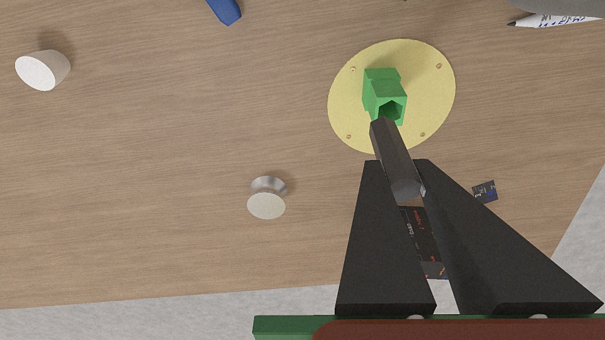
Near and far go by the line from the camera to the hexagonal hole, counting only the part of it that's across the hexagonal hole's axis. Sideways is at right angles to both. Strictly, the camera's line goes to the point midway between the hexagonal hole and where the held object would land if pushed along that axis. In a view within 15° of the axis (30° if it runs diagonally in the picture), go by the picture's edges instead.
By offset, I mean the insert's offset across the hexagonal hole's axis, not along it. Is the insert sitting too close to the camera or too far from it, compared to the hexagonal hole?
Too close

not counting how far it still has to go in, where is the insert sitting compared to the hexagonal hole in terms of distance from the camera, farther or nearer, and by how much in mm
nearer, 12.1 mm

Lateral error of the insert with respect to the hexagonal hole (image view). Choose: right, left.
Left

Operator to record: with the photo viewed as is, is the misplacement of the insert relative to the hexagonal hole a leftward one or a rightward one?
Leftward
